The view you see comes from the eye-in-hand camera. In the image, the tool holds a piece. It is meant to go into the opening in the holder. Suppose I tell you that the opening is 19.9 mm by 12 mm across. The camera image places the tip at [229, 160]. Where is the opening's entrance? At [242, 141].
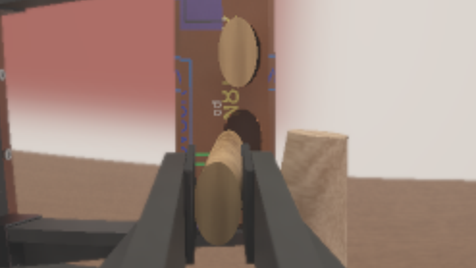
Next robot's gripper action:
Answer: Shift the piece 0.003 m right and 0.004 m up in the image. Then push it straight in.
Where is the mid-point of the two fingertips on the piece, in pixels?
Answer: [218, 186]
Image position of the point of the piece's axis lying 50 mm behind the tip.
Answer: [220, 192]
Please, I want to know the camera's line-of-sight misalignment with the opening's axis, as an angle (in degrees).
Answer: 6.6°
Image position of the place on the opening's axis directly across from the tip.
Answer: [241, 148]
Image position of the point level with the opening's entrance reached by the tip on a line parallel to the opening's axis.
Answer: [231, 152]
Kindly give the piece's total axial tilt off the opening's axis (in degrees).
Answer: 0.1°
